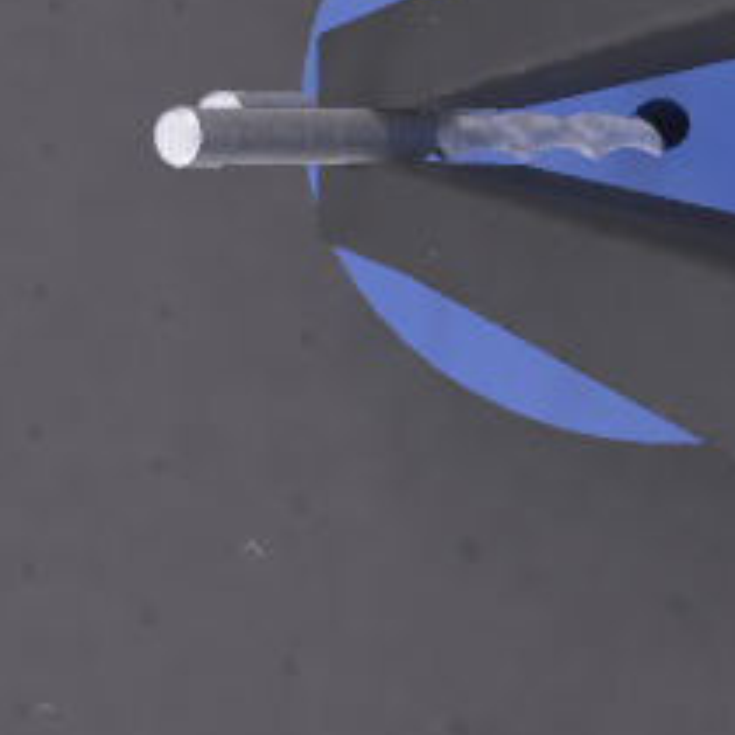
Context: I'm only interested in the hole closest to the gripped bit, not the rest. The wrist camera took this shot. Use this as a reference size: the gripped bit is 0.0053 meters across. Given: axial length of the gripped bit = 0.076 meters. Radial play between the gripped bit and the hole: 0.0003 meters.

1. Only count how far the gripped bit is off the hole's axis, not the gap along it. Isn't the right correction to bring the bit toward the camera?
Yes
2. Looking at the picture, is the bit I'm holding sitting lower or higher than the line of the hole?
lower
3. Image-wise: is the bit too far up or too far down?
Too far down
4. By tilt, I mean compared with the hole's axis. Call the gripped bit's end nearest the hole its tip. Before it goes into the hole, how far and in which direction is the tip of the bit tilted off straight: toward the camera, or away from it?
8° toward the camera
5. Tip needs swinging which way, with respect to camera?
Away from the camera.
